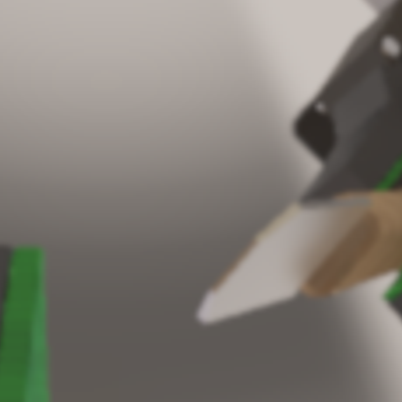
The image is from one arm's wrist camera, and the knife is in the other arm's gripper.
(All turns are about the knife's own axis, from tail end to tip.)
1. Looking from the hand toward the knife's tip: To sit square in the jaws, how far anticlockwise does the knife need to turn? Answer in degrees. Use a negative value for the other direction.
6
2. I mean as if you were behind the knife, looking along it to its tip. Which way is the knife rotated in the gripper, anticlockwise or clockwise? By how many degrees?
Clockwise, 6°
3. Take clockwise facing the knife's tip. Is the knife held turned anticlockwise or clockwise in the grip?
Anticlockwise
